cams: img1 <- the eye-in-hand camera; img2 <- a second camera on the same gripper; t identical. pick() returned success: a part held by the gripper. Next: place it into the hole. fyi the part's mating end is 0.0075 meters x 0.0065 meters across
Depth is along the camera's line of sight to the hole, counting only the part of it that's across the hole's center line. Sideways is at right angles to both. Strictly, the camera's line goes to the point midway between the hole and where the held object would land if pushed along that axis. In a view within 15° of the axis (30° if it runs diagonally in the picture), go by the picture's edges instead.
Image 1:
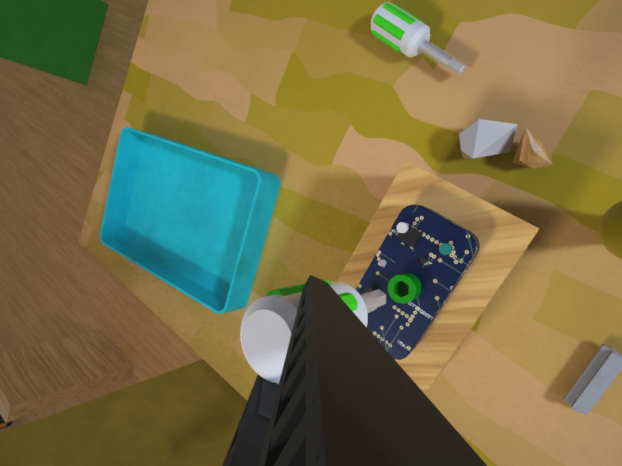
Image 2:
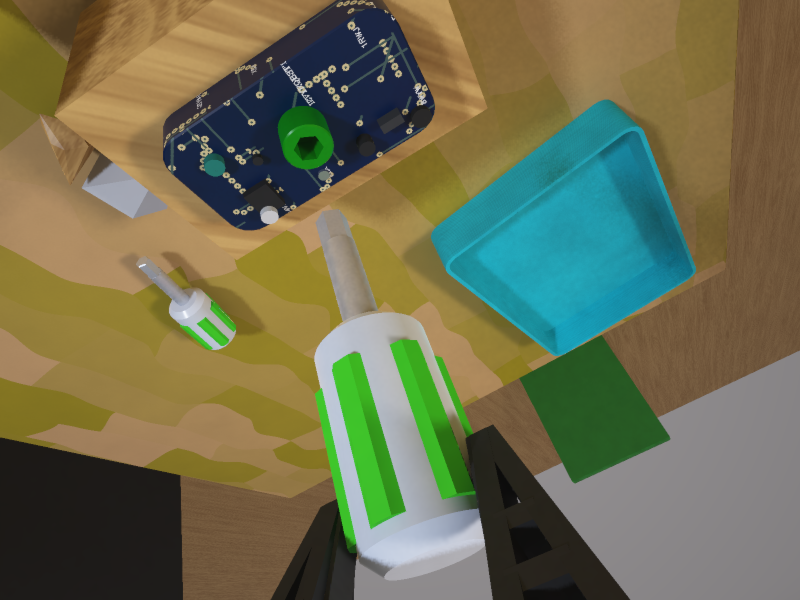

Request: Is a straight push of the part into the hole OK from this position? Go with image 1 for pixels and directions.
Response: Yes. It's lined up and straight, so push it straight in.
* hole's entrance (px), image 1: [401, 289]
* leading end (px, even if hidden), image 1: [378, 298]
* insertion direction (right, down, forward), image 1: [0.51, 0.00, 0.86]
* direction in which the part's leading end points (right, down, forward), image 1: [0.51, 0.00, 0.86]
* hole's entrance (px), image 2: [308, 148]
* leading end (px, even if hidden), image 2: [330, 219]
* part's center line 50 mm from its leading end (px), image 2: [386, 399]
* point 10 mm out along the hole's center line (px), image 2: [315, 169]
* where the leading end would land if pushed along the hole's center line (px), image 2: [308, 148]
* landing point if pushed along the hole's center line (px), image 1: [401, 289]
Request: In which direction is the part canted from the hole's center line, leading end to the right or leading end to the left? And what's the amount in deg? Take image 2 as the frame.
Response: 0°
